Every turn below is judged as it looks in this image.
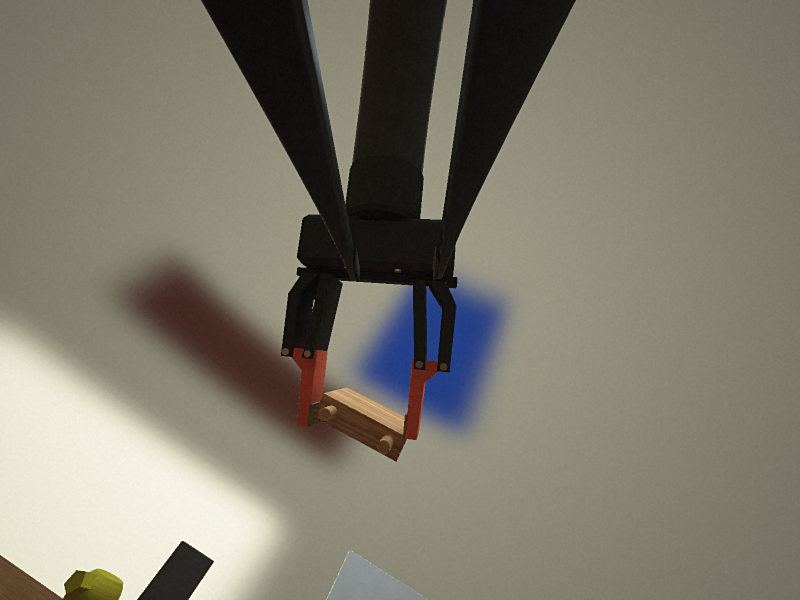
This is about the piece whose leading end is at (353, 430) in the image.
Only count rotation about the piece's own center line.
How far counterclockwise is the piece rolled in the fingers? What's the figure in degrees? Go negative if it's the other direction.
-20
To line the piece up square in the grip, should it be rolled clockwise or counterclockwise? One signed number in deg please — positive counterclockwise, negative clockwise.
20
